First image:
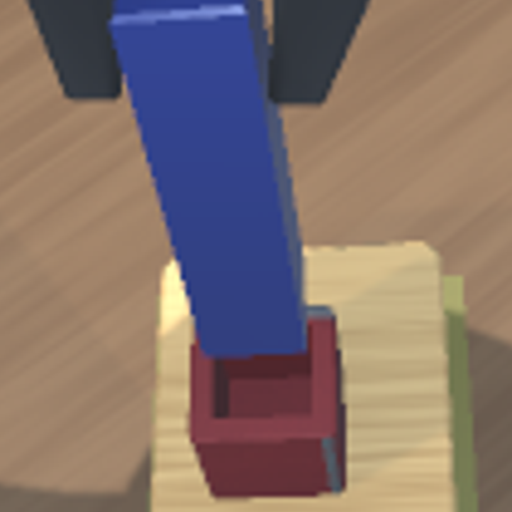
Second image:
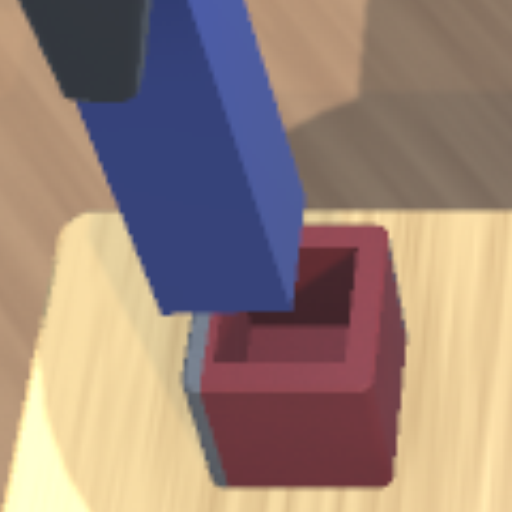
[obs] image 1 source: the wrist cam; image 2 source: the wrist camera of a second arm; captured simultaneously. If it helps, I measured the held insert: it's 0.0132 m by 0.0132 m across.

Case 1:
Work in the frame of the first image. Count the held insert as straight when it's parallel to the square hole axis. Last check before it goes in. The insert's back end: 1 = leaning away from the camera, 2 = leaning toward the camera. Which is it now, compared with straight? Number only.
1

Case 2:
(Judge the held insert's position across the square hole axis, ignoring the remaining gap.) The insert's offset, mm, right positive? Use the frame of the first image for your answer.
1.0 mm

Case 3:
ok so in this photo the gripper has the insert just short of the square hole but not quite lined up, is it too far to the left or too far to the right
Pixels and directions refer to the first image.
too far to the right

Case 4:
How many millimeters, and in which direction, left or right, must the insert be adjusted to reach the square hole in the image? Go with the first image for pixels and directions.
1.0 mm, left

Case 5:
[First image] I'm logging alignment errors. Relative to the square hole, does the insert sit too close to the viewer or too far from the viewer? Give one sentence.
It sits too far from the viewer.
